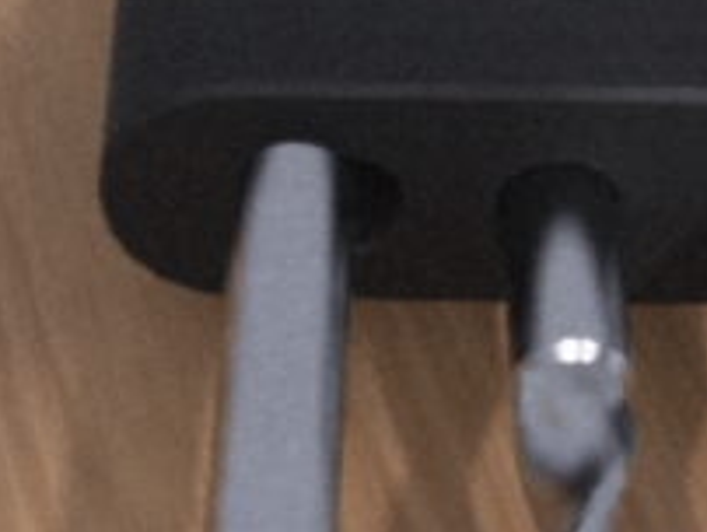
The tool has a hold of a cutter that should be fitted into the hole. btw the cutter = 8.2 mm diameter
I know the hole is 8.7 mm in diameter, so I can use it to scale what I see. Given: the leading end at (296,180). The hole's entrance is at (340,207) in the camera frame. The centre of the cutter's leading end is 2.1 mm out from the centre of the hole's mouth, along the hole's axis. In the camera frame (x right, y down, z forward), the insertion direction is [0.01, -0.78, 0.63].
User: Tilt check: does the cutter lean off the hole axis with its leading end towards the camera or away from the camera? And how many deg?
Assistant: 0°
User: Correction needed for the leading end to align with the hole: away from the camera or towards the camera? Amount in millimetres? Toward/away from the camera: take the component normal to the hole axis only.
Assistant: 5 mm away
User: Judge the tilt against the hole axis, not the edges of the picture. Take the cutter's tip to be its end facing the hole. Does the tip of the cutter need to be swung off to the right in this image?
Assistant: No.
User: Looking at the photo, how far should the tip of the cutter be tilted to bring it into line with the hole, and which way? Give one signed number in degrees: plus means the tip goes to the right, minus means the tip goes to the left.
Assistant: -2°
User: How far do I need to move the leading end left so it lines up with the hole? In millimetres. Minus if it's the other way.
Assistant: -3
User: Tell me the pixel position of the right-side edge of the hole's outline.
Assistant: (402,207)
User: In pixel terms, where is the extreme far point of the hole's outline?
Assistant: (339,250)
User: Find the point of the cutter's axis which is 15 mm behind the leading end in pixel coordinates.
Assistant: (284,343)
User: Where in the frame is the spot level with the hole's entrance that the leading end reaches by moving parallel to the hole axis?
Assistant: (297,158)
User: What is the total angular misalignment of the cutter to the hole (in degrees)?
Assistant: 2
